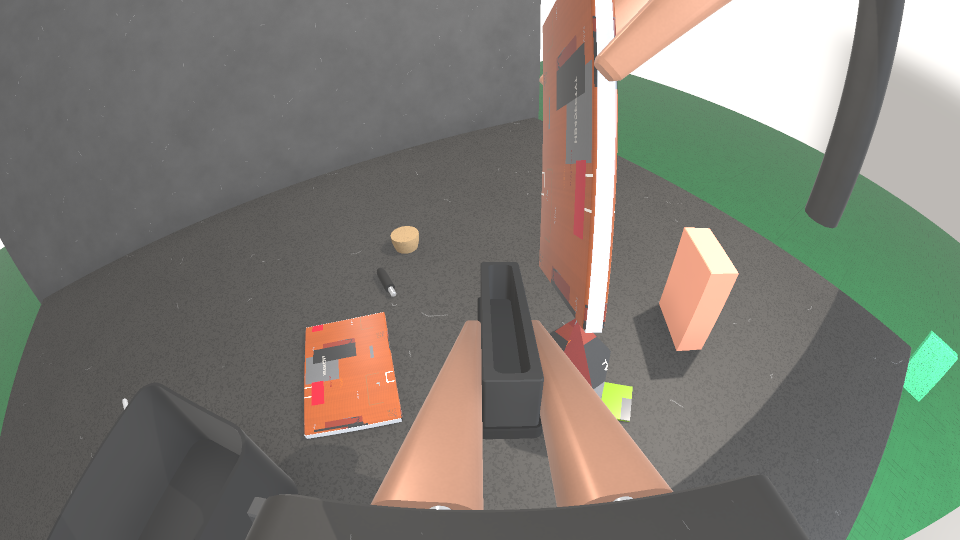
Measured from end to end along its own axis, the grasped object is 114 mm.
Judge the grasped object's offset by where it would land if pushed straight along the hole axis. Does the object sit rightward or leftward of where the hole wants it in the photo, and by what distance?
Rightward, 22 mm
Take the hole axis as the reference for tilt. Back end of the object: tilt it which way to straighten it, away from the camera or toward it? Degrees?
Toward the camera, 10°
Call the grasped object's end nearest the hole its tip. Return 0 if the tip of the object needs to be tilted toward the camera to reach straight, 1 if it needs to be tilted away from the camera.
1
